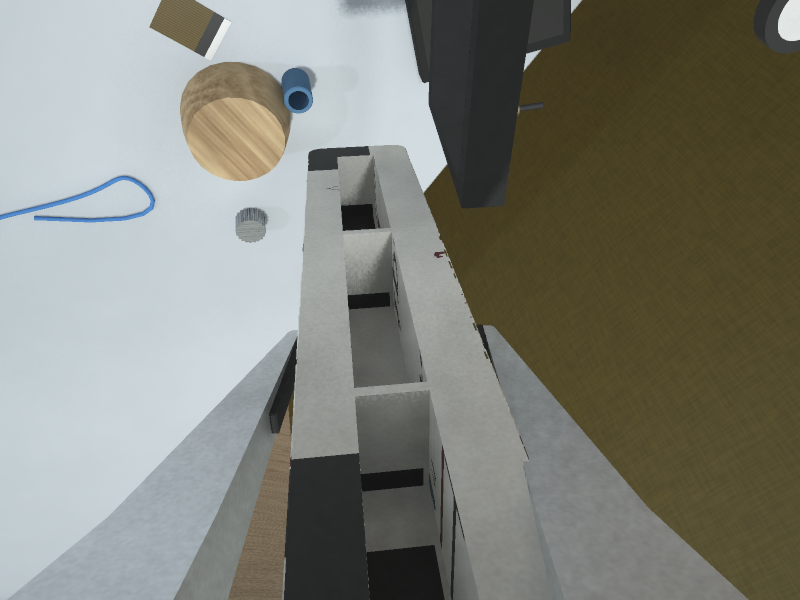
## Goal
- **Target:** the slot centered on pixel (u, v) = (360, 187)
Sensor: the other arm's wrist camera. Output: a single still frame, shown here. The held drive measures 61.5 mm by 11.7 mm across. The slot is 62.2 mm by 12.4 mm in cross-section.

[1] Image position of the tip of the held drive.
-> [461, 151]
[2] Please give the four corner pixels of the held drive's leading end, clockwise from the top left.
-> [430, 107], [460, 105], [500, 206], [463, 208]
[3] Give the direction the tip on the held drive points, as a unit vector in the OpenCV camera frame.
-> [0.00, 0.72, 0.69]
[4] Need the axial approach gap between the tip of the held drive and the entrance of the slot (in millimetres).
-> 8
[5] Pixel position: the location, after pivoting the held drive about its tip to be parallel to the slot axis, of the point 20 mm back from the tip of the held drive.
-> [463, 83]
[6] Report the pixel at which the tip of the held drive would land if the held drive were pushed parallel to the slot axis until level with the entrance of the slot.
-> [460, 176]
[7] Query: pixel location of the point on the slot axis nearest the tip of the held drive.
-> [358, 161]
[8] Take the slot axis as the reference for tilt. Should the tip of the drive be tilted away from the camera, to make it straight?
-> No
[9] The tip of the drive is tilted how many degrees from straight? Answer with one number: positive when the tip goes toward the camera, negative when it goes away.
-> -13°
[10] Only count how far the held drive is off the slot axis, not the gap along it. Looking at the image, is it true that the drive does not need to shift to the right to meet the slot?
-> Yes
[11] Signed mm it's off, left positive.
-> -31 mm
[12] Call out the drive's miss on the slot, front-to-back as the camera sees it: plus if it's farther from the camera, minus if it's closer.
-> +9 mm
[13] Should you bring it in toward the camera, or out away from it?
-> In toward the camera
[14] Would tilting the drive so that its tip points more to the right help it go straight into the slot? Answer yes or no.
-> yes
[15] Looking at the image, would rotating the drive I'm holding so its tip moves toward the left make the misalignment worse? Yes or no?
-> Yes
